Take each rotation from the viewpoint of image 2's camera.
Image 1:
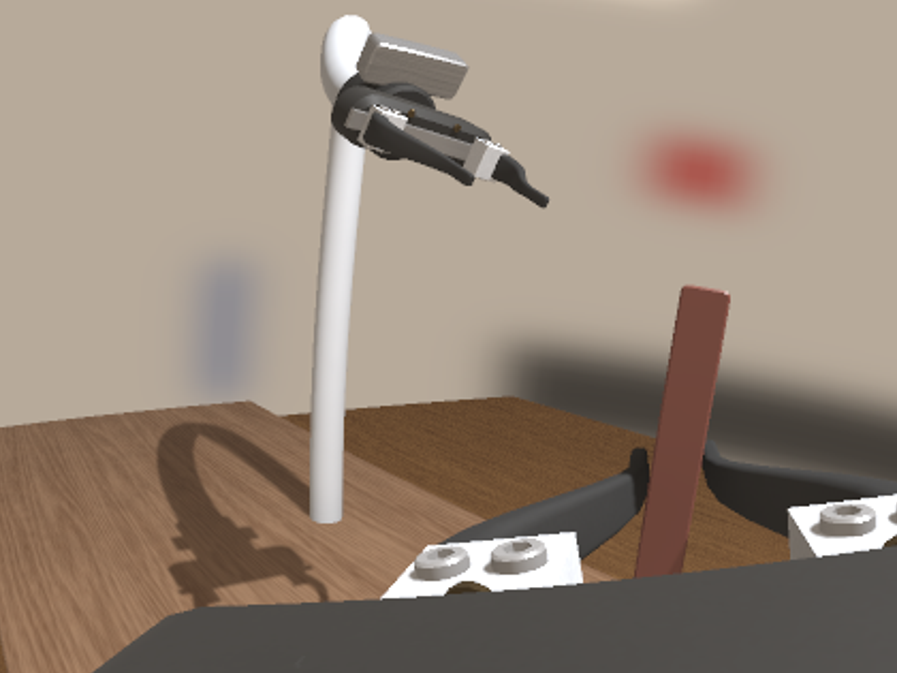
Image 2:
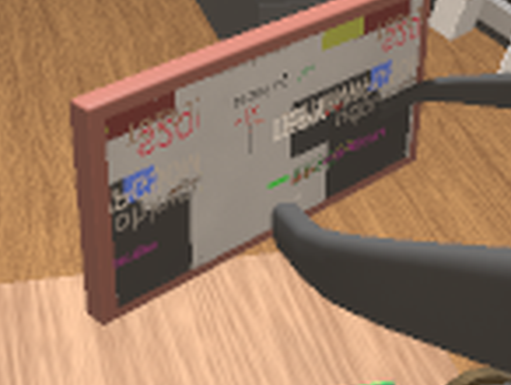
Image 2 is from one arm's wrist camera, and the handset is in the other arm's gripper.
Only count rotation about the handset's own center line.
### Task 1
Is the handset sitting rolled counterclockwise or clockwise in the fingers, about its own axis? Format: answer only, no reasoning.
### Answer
Counterclockwise
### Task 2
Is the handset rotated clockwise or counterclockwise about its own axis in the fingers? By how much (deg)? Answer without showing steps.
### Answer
Counterclockwise, 16°
